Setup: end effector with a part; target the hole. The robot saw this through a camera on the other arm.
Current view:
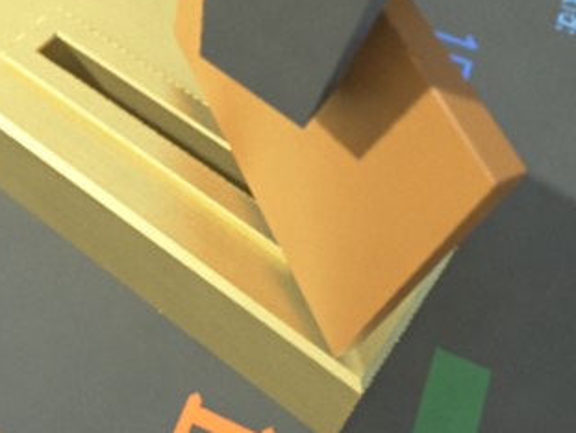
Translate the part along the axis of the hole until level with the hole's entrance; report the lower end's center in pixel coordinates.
(254, 187)
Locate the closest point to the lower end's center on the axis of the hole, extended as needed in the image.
(181, 120)
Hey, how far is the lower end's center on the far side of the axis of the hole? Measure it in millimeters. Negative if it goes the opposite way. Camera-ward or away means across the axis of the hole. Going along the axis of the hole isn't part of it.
-8.4
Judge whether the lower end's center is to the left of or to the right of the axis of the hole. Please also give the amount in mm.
right, 13.3 mm
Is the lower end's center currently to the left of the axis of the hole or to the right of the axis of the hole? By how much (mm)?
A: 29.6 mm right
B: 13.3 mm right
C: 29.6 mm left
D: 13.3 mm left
B
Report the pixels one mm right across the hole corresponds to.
6.0
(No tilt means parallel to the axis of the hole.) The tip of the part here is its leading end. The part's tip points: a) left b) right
a
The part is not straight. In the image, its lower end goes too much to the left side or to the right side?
left
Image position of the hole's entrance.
(180, 131)
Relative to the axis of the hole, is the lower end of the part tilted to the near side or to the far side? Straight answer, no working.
far side
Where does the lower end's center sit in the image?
(256, 176)
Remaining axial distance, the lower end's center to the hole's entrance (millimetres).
3.3 mm
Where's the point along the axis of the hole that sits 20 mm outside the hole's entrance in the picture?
(186, 58)
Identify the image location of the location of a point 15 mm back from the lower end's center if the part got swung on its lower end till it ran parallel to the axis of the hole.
(267, 123)
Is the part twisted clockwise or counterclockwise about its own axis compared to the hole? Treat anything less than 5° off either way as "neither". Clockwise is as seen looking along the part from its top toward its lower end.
clockwise
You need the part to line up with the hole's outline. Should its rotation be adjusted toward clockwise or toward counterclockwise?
It should be adjusted toward counterclockwise.
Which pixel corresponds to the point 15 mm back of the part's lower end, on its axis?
(273, 132)
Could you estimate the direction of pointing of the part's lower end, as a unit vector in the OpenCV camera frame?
[-0.08, 0.54, 0.84]
